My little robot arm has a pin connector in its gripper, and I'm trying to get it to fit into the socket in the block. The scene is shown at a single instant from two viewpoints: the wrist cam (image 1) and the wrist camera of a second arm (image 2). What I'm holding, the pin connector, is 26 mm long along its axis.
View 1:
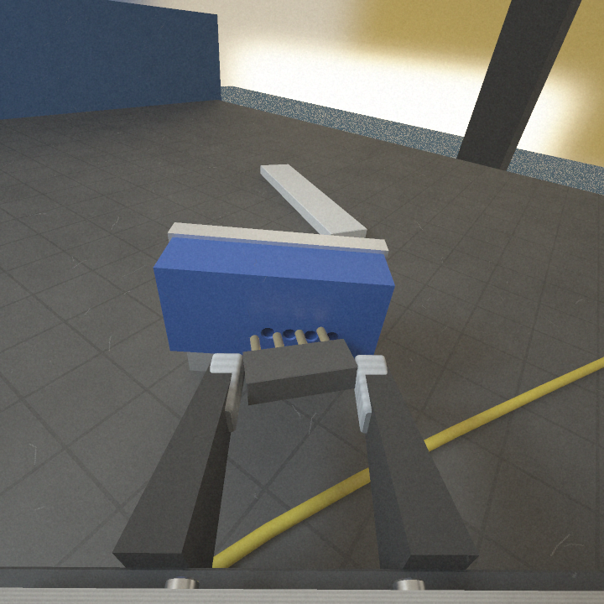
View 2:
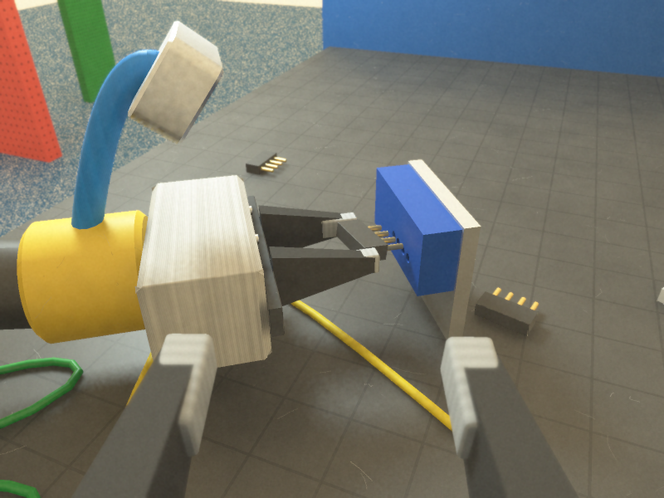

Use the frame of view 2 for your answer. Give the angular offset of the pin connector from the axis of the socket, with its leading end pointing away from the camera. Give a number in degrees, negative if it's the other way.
14
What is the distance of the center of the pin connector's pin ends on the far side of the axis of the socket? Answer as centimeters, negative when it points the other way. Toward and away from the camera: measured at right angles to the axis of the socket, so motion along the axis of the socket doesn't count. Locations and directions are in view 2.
0.15
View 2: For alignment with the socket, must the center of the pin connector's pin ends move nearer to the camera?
Yes
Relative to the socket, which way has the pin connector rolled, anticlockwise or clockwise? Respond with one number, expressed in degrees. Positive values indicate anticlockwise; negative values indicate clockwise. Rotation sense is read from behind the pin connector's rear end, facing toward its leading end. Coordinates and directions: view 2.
4
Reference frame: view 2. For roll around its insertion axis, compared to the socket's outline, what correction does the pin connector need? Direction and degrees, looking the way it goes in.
Clockwise 4°
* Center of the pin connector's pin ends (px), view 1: (288, 334)
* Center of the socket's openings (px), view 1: (300, 335)
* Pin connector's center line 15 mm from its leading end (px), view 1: (296, 361)
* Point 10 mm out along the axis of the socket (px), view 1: (300, 355)
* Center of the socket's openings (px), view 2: (400, 246)
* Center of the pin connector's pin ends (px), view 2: (390, 236)
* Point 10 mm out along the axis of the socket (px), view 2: (383, 248)
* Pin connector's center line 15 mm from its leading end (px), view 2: (367, 239)
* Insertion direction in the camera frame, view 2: [0.97, -0.13, 0.18]
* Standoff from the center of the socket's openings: 0.44 cm
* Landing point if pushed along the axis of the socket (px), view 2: (398, 235)
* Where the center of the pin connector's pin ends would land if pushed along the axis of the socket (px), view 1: (288, 326)
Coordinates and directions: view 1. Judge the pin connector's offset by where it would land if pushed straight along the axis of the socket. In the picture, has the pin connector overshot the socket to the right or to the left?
It has overshot to the left.
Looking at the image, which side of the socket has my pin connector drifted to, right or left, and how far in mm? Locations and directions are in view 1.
Left, 4.4 mm
